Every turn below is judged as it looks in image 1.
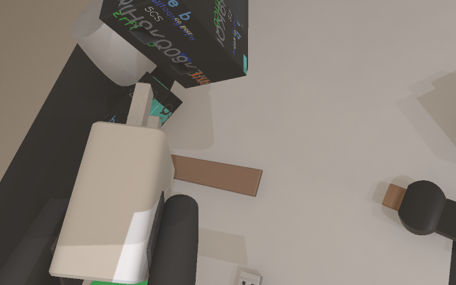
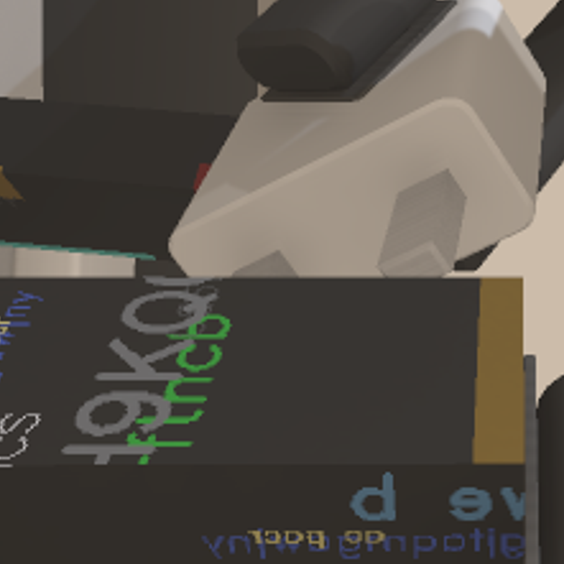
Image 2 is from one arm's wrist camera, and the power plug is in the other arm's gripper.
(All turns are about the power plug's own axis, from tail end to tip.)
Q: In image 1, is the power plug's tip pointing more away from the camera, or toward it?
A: away
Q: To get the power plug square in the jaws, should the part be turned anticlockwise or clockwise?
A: anticlockwise
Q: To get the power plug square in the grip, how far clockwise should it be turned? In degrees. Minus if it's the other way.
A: -2
